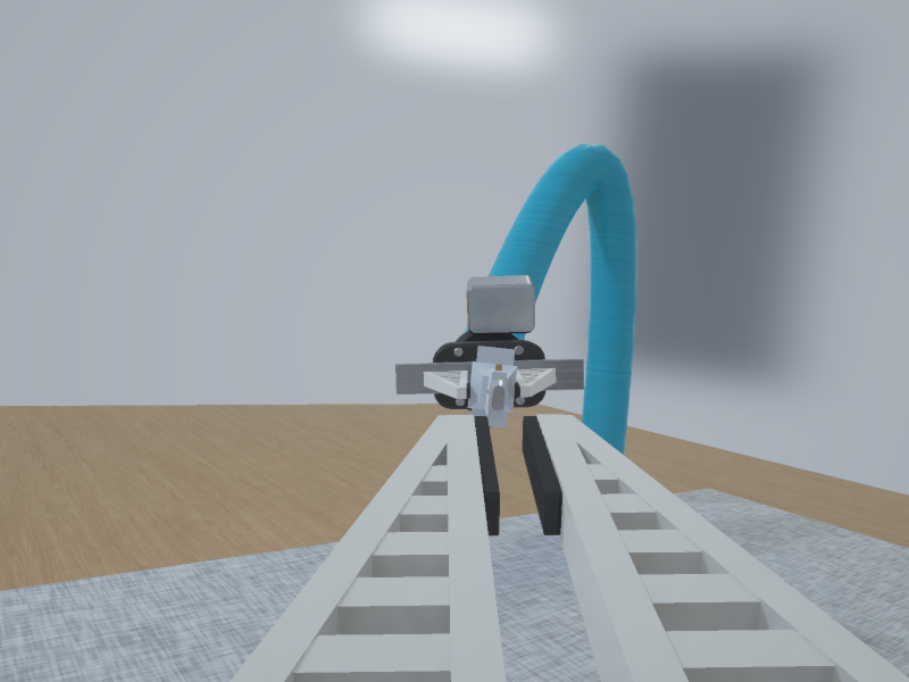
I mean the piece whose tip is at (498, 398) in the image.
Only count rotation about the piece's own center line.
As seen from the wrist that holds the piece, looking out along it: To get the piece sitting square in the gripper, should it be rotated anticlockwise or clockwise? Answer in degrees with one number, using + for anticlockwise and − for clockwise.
-8
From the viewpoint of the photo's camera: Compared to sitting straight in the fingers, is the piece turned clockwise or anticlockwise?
Clockwise
